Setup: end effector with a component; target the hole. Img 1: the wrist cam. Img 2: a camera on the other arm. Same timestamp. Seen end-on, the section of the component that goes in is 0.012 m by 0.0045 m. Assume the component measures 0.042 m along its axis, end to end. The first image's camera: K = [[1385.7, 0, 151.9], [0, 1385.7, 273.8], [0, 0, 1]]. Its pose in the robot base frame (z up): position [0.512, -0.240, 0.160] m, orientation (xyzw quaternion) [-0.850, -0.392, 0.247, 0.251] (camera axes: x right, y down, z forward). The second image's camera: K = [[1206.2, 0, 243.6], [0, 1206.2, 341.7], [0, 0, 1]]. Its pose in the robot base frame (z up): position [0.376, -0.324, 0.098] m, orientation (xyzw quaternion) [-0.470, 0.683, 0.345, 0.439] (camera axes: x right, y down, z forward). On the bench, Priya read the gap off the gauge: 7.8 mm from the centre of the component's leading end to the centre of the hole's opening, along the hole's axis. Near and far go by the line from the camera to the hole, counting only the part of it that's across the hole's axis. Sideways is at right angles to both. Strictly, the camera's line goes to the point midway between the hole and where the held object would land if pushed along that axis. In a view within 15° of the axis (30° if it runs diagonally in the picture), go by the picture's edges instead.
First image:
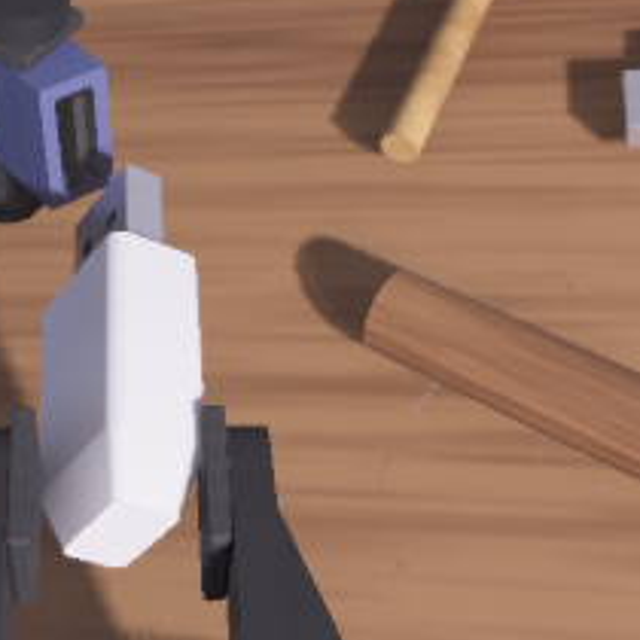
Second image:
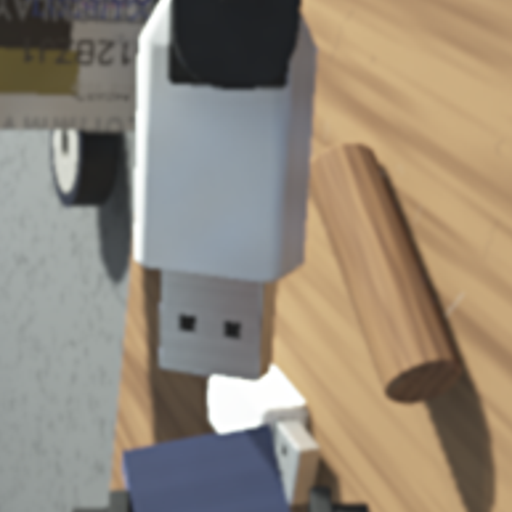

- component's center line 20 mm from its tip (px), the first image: [118, 346]

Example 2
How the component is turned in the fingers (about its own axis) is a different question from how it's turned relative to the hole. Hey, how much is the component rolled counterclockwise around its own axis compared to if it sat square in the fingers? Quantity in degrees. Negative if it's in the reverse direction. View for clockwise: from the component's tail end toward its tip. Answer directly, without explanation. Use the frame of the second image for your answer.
-29
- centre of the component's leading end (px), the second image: [215, 371]
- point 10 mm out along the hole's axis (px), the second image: [176, 359]
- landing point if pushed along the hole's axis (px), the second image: [229, 438]

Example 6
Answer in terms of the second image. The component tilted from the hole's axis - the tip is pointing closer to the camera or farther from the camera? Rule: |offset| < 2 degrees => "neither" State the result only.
farther

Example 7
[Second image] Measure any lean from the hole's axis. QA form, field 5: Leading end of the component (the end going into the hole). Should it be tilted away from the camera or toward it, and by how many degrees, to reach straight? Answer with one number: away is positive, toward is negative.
-33°
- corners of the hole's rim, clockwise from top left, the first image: [54, 100], [93, 84], [101, 176], [64, 192]

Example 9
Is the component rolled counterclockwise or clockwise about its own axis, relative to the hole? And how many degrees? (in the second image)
30 degrees clockwise
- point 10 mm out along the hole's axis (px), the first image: [128, 181]

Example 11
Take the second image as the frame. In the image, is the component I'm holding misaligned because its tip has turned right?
No

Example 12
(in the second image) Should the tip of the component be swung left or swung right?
It should be swung right.
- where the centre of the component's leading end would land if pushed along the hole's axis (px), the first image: [78, 169]
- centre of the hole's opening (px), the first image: [78, 139]

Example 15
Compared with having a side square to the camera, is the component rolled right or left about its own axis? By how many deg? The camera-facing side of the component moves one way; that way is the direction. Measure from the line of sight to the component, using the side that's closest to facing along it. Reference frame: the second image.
22 degrees left
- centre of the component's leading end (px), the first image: [116, 202]

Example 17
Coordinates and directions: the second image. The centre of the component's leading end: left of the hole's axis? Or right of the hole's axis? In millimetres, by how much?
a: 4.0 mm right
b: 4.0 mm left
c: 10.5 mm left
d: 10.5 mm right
a

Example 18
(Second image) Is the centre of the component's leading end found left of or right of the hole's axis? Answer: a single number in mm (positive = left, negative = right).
-4.0
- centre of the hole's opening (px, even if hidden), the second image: [194, 445]

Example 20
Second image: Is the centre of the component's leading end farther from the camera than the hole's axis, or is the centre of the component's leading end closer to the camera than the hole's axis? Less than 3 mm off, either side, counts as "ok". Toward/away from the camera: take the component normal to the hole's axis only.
ok
